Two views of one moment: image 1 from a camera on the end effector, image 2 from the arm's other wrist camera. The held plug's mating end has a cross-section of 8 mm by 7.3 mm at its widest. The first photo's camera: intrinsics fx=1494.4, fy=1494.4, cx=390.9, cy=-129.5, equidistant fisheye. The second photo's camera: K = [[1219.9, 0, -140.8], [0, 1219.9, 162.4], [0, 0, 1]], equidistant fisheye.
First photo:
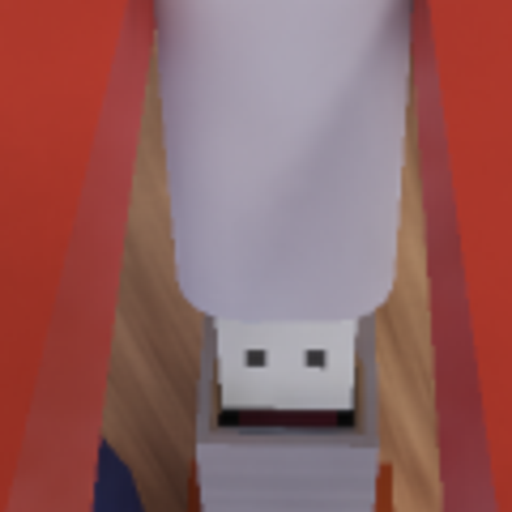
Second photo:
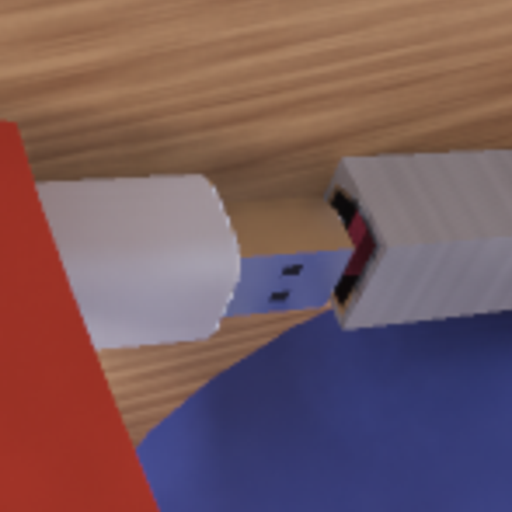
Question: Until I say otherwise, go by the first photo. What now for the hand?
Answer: It's lined up and straight, so guide it straight in.
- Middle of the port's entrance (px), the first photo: (288, 376)
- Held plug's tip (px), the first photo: (288, 363)
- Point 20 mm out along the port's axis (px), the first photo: (287, 170)
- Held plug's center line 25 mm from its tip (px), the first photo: (285, 83)
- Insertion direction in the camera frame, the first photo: [-0.05, 0.81, 0.59]
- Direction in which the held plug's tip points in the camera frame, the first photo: [-0.04, 0.81, 0.59]
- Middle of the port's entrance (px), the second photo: (342, 244)
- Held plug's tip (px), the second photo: (327, 247)
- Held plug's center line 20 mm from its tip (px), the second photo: (121, 262)
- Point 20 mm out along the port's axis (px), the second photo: (140, 259)
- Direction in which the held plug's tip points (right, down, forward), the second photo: [0.99, -0.04, 0.13]
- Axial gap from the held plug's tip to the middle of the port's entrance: 1.7 mm
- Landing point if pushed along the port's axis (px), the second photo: (343, 245)
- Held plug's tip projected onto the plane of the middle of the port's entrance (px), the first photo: (288, 378)
